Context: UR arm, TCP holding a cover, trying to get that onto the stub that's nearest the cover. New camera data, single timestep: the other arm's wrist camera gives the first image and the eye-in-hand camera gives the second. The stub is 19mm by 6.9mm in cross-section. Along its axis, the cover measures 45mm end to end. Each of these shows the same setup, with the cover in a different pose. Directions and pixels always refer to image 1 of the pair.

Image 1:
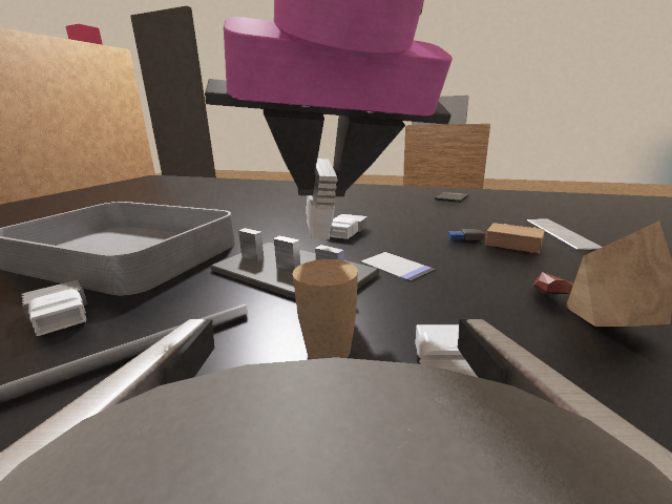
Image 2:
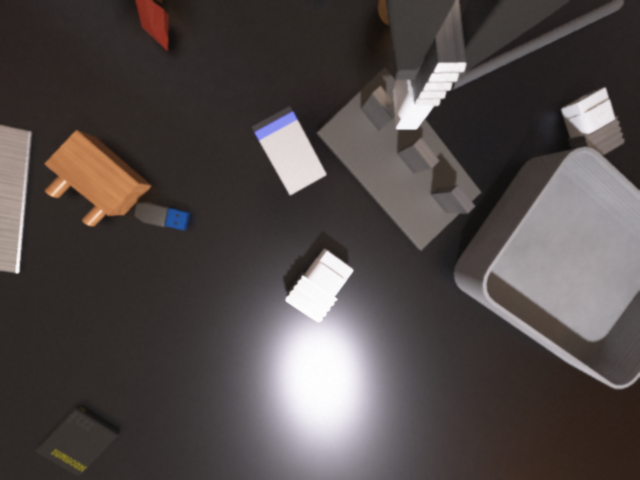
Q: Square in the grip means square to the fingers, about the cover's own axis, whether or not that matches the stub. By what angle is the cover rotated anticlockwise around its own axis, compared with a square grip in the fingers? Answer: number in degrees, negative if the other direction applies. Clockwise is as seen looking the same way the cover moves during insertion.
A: 1
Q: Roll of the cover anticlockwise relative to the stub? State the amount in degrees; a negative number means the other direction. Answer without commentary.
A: -43
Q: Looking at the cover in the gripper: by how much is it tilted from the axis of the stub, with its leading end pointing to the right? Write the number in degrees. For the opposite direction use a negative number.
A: -8
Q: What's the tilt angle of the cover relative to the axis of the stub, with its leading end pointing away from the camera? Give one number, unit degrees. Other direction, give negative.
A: 14
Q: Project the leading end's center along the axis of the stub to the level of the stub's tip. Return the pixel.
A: (318, 245)

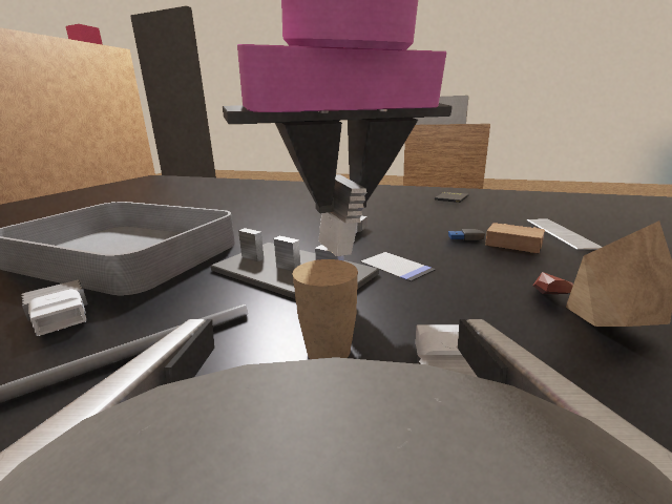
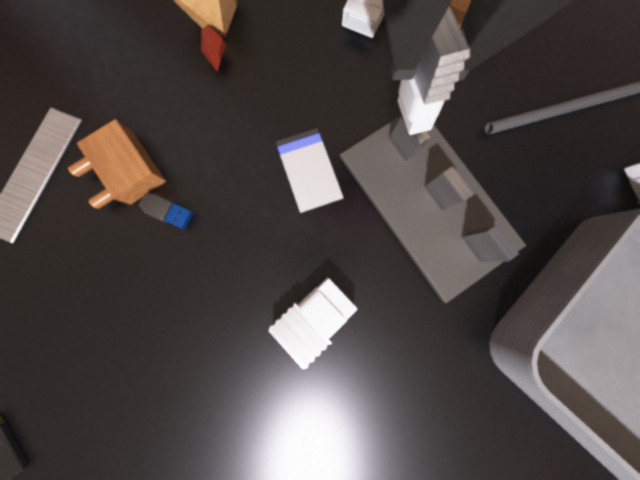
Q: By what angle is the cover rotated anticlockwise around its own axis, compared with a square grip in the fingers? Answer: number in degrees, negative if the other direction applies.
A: 10
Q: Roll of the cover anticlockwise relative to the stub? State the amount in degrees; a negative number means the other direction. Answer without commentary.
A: -23
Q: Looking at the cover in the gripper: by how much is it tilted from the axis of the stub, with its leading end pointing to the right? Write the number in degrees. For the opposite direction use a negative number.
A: -10
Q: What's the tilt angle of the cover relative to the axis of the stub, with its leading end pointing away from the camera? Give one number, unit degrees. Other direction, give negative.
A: 5
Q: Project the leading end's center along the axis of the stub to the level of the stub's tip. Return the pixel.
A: (334, 251)

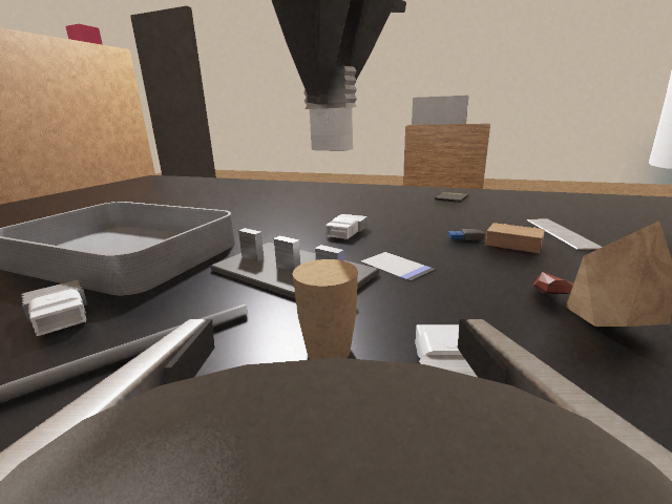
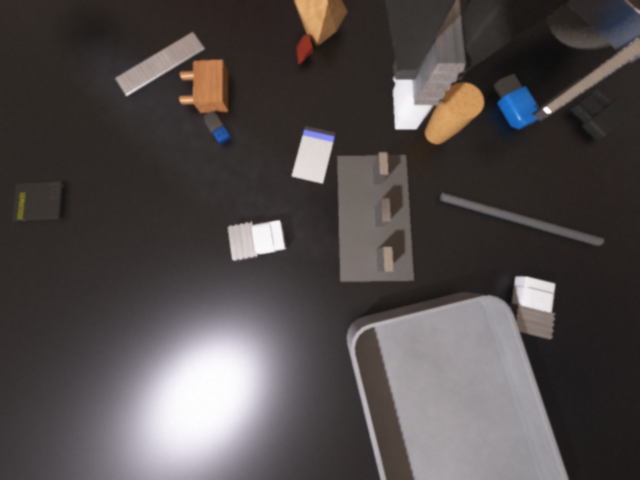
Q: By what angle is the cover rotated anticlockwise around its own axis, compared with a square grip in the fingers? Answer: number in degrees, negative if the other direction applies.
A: 0
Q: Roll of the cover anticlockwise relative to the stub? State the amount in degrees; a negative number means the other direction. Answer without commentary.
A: 0
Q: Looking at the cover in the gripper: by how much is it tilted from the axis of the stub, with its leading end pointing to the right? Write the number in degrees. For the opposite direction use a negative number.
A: 1
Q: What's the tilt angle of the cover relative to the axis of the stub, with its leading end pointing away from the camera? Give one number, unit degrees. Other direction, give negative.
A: 1
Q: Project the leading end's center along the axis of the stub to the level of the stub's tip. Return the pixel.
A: (335, 247)

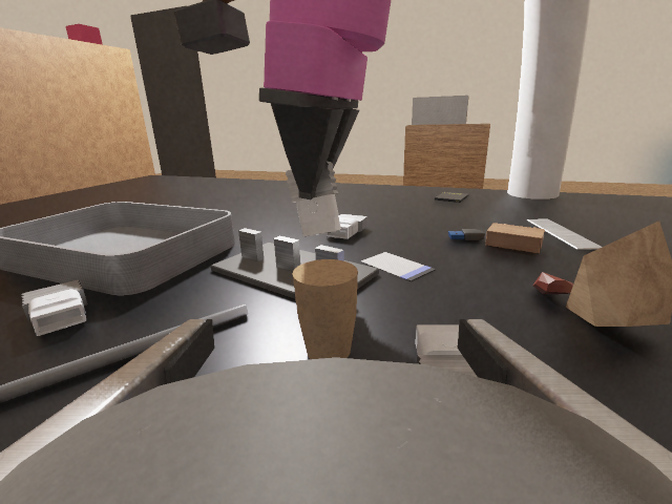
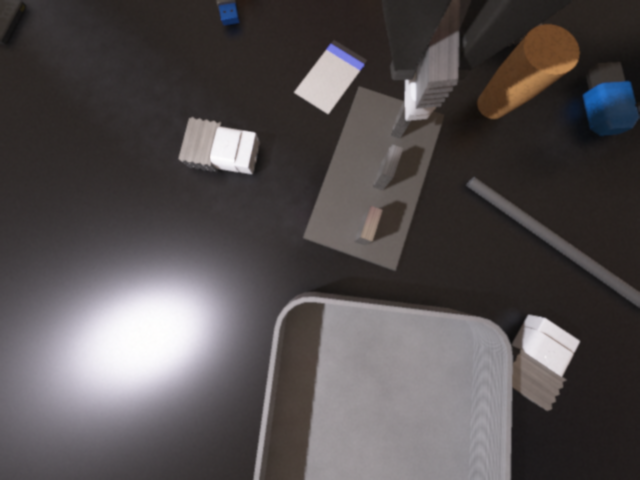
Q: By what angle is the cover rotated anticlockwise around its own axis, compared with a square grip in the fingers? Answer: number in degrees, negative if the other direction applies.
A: 1
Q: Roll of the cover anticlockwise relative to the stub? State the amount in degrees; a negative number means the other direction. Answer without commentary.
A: 20
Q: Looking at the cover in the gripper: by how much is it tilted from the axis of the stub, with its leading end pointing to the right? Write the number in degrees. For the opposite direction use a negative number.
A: 9
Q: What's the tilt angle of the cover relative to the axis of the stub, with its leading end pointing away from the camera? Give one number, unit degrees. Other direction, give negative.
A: -14
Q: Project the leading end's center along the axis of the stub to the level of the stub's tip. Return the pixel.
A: (322, 247)

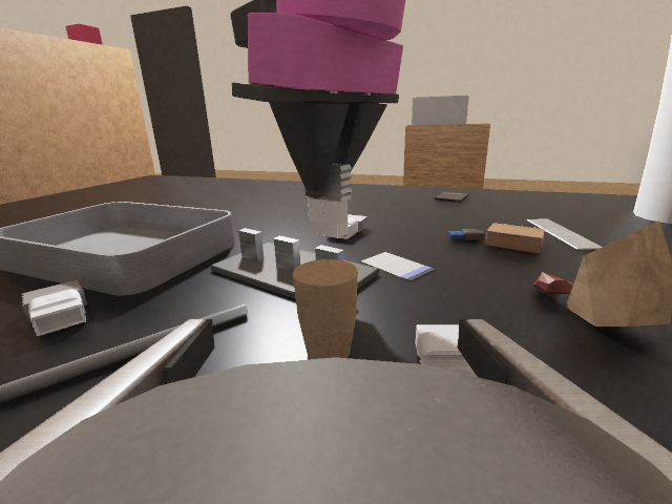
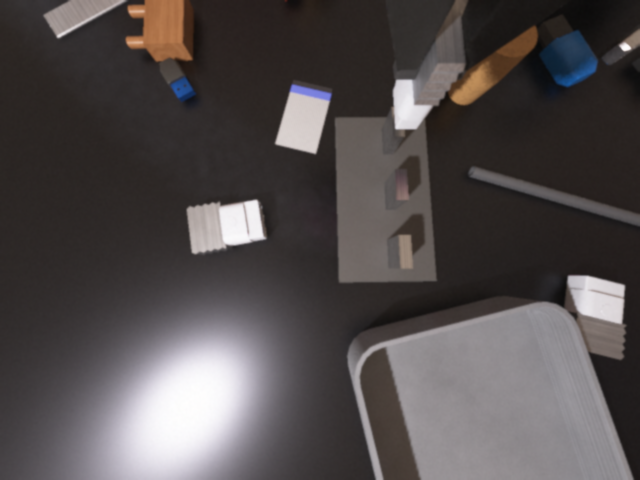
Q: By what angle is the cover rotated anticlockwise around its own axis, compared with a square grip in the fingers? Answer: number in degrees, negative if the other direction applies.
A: 0
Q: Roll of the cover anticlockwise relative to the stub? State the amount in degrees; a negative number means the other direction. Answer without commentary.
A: 0
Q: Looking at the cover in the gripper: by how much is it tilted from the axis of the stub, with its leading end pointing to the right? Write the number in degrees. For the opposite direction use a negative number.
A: 0
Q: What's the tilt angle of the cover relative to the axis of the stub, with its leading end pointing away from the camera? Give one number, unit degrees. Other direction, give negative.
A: 0
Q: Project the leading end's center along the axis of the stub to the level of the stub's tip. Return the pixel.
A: (329, 248)

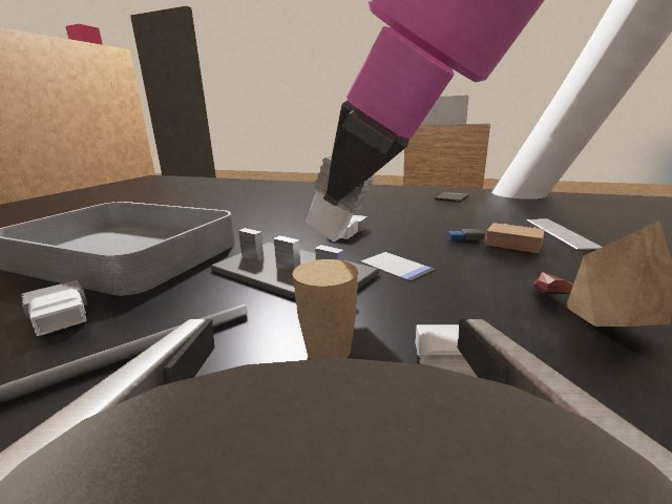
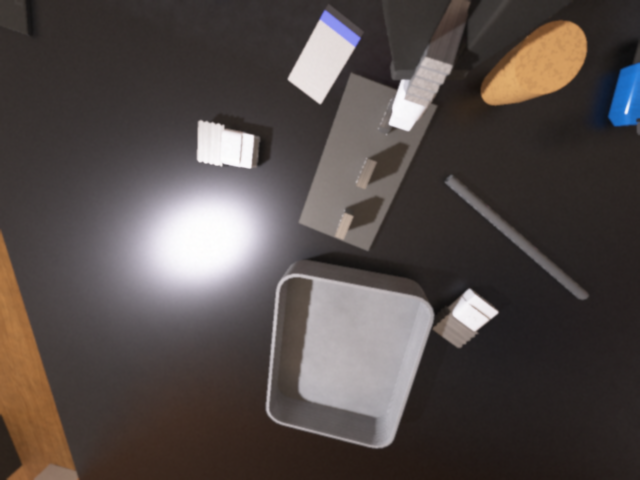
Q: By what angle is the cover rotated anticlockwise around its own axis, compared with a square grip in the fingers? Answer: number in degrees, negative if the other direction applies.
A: -20
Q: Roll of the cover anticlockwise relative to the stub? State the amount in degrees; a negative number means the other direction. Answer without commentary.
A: 3
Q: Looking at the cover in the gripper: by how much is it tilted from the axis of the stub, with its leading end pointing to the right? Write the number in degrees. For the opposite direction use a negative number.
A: -21
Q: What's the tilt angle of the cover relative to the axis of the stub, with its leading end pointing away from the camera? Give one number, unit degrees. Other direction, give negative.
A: 16
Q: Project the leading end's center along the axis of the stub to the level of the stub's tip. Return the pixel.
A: (325, 251)
